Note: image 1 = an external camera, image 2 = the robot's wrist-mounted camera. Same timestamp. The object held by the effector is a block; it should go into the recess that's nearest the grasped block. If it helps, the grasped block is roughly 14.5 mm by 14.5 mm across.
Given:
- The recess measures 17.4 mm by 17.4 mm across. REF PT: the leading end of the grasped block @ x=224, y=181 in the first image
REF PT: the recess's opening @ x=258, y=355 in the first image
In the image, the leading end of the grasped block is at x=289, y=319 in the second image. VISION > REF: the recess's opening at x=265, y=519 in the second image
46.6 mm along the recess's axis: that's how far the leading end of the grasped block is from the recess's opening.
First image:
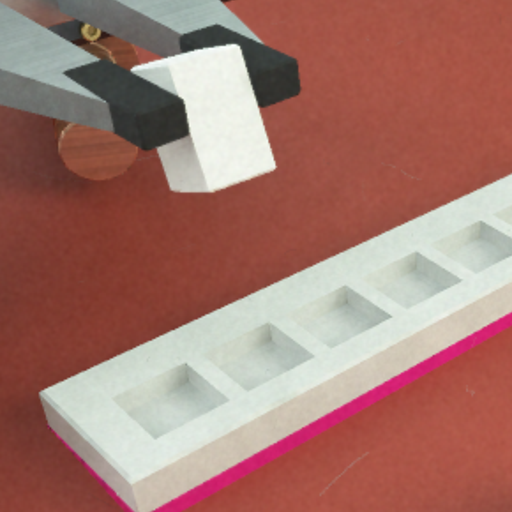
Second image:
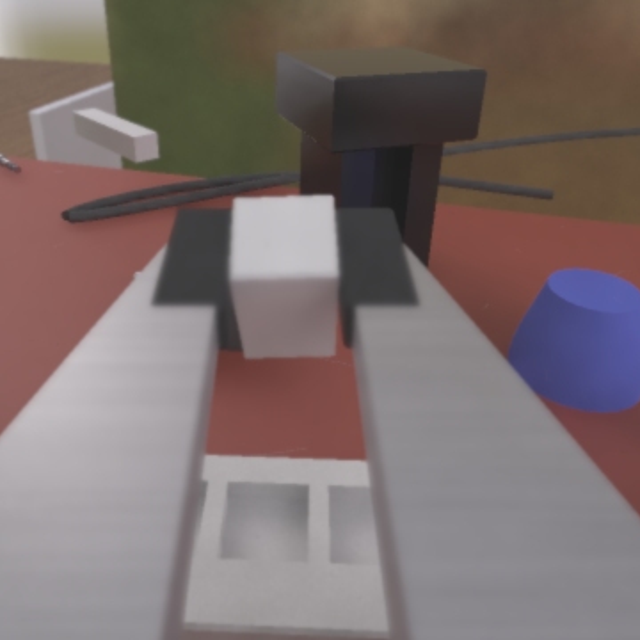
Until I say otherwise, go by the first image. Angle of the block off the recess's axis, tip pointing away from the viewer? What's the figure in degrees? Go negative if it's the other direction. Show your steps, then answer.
If it were straight, the block would be seen about 61° from end-on
It's seen about 81° from end-on
Its tail end leans 81 - 61 = 20° away from the viewer, so its tip points toward the viewer
Final answer: -20
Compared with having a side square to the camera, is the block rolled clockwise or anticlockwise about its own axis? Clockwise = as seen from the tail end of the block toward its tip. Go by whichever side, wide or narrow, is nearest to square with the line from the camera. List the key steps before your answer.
Across its tip, its midline runs from x=193, y=192 to x=254, y=170
Square to the camera, that would run from x=188, y=190 to x=259, y=171
So it's rolled about 28° anticlockwise
Final answer: anticlockwise
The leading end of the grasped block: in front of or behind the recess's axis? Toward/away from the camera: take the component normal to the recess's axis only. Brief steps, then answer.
The first image: tip at x=224, y=181, recess at x=258, y=355
The second image: tip at x=289, y=319, recess at x=265, y=519
Let g be the gap along the axis, d the offset away from the first image's camera, and s the offset to the right in the first image
s ≈ -1.1 mm
In the first image it looks 33.2 mm out along the axis: 0.8 g + 0.6 d = 33.2
In the second image it looks 30.8 mm out along the axis: 0.57 g - 0.69 d + 0.44 s = 30.8
Solving: g = 46.6 mm, d = -6.8 mm
Final answer: in front
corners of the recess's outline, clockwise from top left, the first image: x=201, y=354, x=269, y=321, x=315, y=356, x=247, y=391
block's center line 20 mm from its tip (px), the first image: x=189, y=74
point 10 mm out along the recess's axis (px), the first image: x=252, y=318
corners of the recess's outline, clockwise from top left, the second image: x=227, y=481, x=309, y=484, x=308, y=562, x=216, y=558
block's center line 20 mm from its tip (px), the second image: x=284, y=248
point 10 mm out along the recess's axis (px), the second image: x=265, y=486
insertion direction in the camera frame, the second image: [-0.01, 0.86, 0.52]
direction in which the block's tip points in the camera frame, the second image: [0.04, 0.61, 0.79]
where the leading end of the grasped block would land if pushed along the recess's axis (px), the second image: x=286, y=497
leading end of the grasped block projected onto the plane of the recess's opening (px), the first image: x=256, y=374
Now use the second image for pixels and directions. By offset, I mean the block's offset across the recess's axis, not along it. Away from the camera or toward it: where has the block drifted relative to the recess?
Away from it
